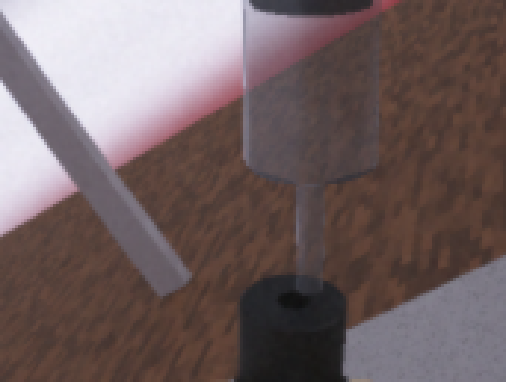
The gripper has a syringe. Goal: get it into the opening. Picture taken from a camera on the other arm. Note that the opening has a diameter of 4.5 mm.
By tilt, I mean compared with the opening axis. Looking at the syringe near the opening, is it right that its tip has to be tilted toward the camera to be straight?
No
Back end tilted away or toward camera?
away
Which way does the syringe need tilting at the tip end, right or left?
Left
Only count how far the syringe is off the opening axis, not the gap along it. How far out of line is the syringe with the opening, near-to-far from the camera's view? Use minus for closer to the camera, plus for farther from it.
+1.7 mm
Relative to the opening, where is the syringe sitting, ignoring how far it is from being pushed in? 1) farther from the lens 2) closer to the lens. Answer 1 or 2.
1
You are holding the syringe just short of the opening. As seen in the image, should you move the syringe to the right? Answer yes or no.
No
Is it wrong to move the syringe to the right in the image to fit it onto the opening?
Yes
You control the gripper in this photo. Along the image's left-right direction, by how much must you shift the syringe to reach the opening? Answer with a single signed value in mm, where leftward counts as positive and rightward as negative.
+2.2 mm
